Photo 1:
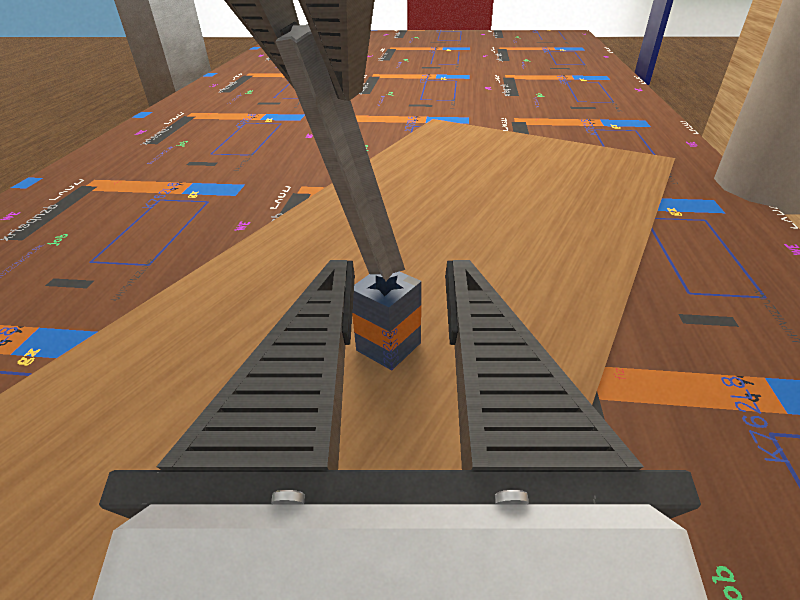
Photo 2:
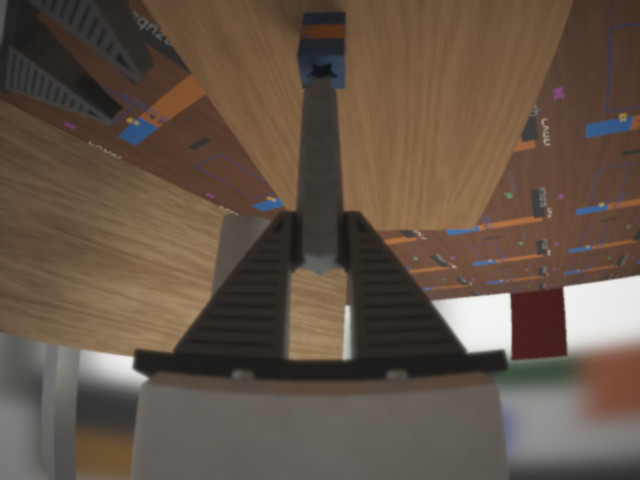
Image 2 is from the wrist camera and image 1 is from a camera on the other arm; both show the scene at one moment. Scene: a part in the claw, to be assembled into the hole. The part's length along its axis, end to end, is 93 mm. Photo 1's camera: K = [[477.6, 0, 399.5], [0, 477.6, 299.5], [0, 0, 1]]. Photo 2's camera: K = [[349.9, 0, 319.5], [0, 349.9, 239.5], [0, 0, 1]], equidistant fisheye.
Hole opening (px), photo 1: (385, 284)
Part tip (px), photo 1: (388, 268)
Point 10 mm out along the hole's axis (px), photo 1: (384, 265)
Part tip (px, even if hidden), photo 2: (319, 86)
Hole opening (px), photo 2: (322, 73)
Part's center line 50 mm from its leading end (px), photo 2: (319, 158)
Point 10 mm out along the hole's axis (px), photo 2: (320, 87)
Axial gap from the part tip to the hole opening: 7.9 mm
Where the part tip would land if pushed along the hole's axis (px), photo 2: (321, 74)
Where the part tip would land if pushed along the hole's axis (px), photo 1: (388, 283)
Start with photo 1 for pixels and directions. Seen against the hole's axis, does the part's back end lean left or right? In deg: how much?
Left, 12.9°
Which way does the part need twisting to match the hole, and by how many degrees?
Counterclockwise, 3.7°
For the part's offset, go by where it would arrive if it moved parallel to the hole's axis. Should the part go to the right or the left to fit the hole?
It should go to the left.
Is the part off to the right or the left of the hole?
It's off to the right.
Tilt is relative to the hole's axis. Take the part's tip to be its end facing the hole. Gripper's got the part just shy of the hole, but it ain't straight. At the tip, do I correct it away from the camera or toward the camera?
Toward
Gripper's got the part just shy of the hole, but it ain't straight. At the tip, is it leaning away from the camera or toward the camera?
Away
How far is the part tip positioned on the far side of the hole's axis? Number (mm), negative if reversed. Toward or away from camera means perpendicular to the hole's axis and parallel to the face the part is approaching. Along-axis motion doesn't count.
0.5
